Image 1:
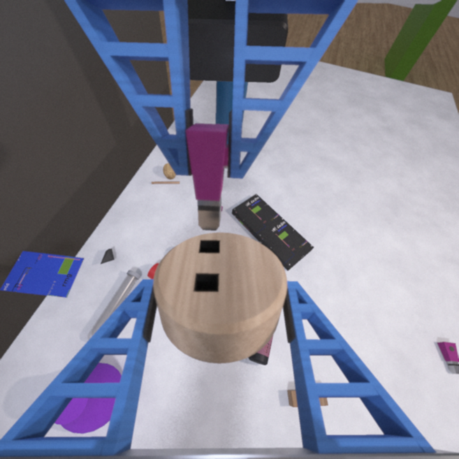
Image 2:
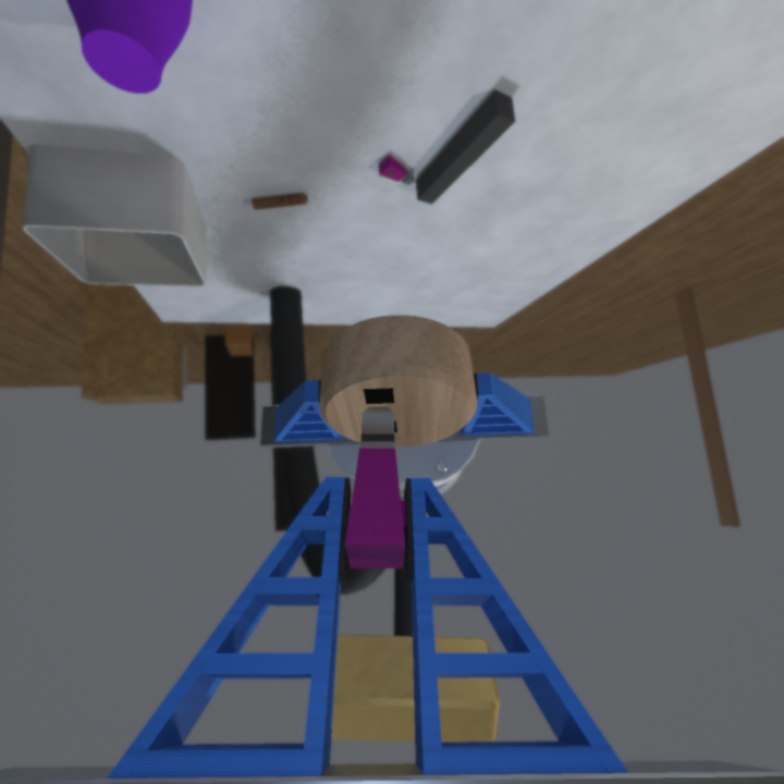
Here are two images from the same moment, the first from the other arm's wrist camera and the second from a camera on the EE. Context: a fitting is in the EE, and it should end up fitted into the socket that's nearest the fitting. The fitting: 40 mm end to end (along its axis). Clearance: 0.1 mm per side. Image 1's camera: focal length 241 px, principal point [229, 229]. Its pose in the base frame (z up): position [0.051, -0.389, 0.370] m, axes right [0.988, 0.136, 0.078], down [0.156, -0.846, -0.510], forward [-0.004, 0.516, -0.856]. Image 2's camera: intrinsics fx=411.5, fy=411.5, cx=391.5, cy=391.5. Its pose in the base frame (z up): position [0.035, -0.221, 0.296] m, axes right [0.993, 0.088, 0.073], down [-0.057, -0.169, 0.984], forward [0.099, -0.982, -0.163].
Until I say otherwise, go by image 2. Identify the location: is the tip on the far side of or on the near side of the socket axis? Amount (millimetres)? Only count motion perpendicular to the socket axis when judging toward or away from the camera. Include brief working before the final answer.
Image 2: tip at [378, 412], socket at [379, 396]
Image 1: tip at [210, 227], socket at [209, 246]
Let g be the gap along the axis, d the offset away from image 2's camera, and s the offset to the right in image 2
s ≈ -0.2 mm
In image 2 it looks 4.6 mm out along the axis: 0.85 g + 0.52 d = 4.6
In image 1 it looks 8.1 mm out along the axis: 0.76 g - 0.64 d - 0.1 s = 8.1
Solving: g = 7.6 mm, d = -3.6 mm
So: 3.6 mm to the near side

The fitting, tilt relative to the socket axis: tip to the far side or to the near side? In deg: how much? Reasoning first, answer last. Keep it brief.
Tip at [378, 412]
30 mm back along its center line: [376, 516]
If it were straight, that would be at [377, 520]
The difference has a component of 3.3 px to the near side
At about 1.14 px/mm, that's 3.3 / 1.14 = 2.9 mm
Its tail end leans asin(2.9 / 30) = 6° that way, so its tip points to the far side
So: 6 deg to the far side

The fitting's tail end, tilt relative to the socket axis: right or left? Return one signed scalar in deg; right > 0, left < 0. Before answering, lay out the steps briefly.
Tip at [378, 412]
30 mm back along its center line: [376, 516]
If it were straight, that would be at [377, 520]
The difference has a component of 1.2 px left
At about 4.16 px/mm, that's 1.2 / 4.16 = 0.3 mm
Its tail end leans asin(0.3 / 30) = 1° that way, so its tip points right
So: -1
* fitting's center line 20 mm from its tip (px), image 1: [209, 182]
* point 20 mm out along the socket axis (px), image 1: [208, 206]
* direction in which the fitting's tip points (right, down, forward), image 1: [-0.03, 0.86, 0.51]
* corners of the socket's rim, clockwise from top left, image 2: [362, 389], [393, 387], [394, 403], [366, 404]
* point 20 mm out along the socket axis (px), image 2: [378, 458]
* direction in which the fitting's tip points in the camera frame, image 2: [0.00, -0.79, 0.61]
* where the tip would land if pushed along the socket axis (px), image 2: [378, 389]
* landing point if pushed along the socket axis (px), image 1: [210, 241]

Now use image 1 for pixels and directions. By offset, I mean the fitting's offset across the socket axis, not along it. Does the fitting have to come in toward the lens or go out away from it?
in

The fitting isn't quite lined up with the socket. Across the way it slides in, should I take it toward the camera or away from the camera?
toward
